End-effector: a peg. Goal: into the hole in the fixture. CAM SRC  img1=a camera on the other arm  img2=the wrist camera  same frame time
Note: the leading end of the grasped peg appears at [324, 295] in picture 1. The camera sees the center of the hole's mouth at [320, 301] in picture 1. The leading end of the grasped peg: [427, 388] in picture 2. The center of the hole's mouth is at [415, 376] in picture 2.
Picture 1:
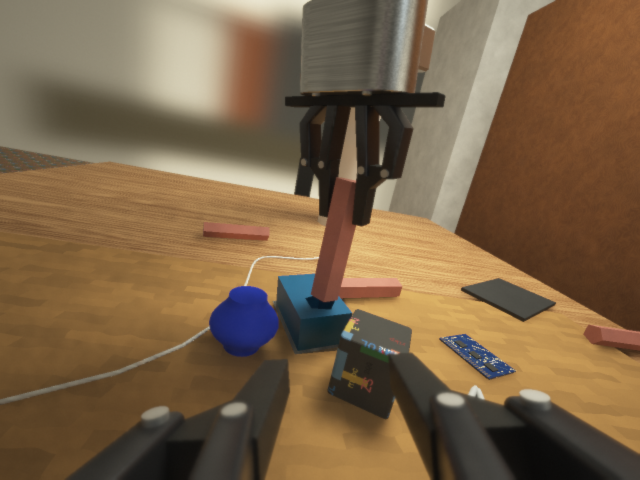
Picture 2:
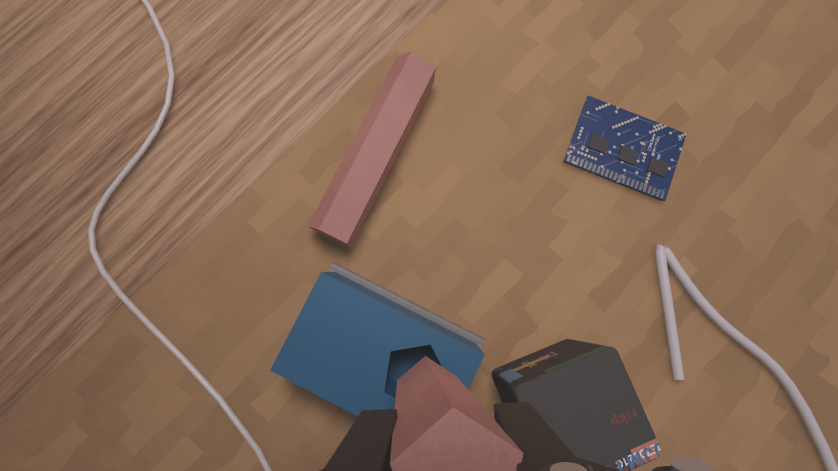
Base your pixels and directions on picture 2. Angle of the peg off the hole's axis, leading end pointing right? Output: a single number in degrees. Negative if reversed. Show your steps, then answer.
Leading end at [427, 388]
50 mm back along its center line: [439, 425]
If it were straight, that would be at [429, 448]
The difference has a component of 10.4 px right
At about 4.56 px/mm, that's 10.4 / 4.56 = 2.3 mm
Its back end leans asin(2.3 / 50) = 3° that way, so its leading end points left
Answer: -3
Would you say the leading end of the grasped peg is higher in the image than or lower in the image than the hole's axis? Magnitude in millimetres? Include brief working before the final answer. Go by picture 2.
Leading end at [427, 388], hole at [415, 376]
Gap along the axis ≈ 8.1 mm
Pushed straight in, it lands at [427, 381]
Its miss has a component of 5.8 px down in the image
Scale that way ≈ 2.92 px/mm
Offset = 5.8 / 2.92 = 2.0 mm
Answer: 2.0 mm lower
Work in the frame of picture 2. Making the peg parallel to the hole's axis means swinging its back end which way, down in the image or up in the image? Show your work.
Leading end at [427, 388]
50 mm back along its center line: [439, 425]
If it were straight, that would be at [429, 448]
The difference has a component of 22.5 px up in the image
At about 4.71 px/mm, that's 22.5 / 4.71 = 4.8 mm
Its back end leans asin(4.8 / 50) = 6° that way, so its leading end points down in the image
Answer: down
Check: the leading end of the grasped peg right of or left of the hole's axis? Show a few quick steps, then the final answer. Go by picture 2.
Leading end at [427, 388], hole at [415, 376]
Gap along the axis ≈ 8.1 mm
Pushed straight in, it lands at [427, 381]
Its miss has a component of 12.0 px right
Scale that way ≈ 2.86 px/mm
Offset = 12.0 / 2.86 = 4.2 mm
Answer: right
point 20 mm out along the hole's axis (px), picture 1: [323, 277]
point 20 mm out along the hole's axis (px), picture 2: [413, 391]
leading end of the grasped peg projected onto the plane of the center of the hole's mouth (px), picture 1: [322, 305]
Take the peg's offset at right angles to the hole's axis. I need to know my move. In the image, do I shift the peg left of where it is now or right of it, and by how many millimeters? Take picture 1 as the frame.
Left of it, 2.1 mm
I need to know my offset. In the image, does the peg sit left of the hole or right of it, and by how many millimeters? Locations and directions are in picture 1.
Right of it, 2.1 mm
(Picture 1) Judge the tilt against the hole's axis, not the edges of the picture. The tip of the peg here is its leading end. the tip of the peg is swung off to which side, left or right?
left
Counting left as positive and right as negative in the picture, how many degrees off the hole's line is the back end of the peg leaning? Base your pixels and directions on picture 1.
-5°
